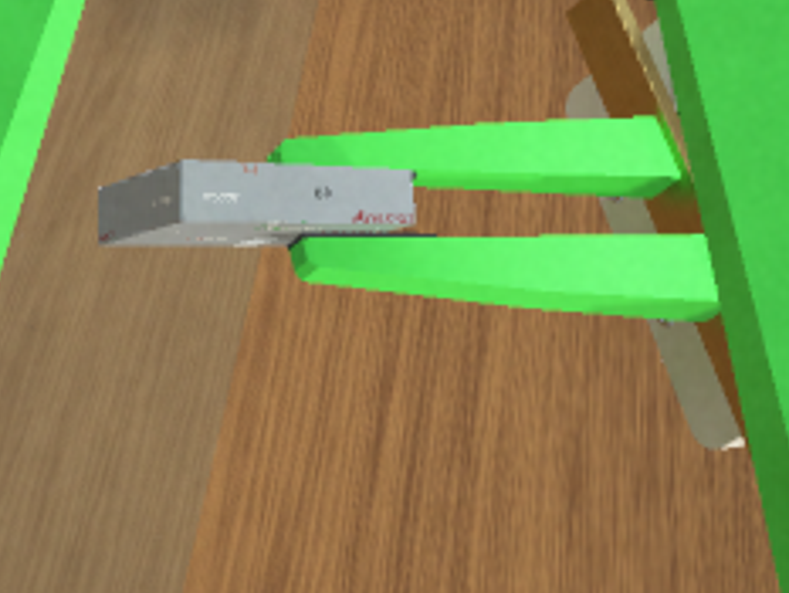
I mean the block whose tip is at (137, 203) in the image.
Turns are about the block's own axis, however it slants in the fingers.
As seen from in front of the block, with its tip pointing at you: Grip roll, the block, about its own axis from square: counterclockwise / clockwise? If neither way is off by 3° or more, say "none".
Clockwise

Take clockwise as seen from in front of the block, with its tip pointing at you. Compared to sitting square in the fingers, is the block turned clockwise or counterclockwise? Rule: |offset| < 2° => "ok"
Clockwise

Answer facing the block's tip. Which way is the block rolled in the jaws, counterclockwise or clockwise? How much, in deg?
18° clockwise

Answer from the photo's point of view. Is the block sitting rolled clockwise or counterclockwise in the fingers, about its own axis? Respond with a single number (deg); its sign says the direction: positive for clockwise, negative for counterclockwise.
18
